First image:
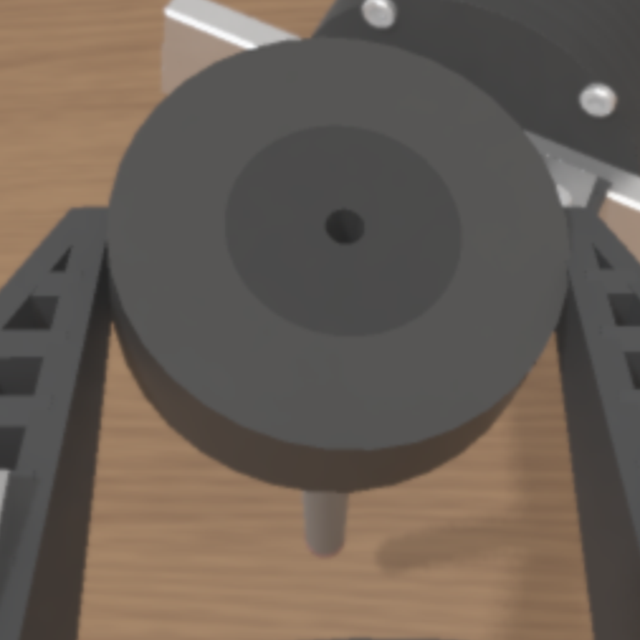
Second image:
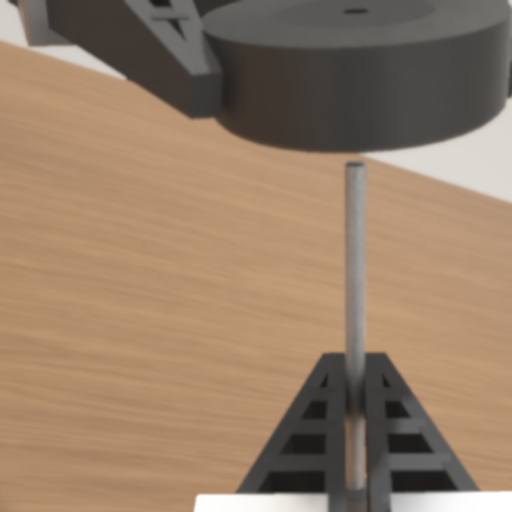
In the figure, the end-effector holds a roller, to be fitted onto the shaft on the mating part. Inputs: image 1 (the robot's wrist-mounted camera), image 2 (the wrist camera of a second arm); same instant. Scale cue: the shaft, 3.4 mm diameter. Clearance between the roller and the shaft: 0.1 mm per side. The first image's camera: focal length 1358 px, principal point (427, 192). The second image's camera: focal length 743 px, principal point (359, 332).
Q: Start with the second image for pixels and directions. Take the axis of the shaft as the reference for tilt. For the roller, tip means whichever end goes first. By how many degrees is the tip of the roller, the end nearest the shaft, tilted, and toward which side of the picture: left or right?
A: 3° to the right

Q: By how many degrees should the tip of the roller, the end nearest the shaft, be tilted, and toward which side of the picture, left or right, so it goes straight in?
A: 3° to the left

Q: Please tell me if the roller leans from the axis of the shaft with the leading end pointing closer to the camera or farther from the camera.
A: Farther

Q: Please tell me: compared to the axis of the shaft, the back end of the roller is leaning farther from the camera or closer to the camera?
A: Closer

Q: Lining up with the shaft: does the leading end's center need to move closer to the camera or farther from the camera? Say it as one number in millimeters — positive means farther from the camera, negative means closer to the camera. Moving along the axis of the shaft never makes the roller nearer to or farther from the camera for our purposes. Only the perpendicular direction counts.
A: 1.5

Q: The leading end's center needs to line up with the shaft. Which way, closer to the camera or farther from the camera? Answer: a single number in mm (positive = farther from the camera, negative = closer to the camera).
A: 1.5
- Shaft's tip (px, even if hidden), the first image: (326, 327)
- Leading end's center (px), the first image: (328, 286)
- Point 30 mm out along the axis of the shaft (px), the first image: (327, 224)
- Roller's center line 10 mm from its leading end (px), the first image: (341, 240)
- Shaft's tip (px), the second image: (355, 161)
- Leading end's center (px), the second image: (359, 104)
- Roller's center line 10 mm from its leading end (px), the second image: (356, 32)
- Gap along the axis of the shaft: 8.5 mm
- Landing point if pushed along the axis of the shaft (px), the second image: (359, 163)
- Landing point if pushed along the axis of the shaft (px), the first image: (328, 312)

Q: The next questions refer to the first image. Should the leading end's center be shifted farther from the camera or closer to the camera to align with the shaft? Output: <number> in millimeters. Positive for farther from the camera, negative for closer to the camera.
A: -1.6

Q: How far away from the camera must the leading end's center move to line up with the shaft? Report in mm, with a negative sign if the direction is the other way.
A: -1.6
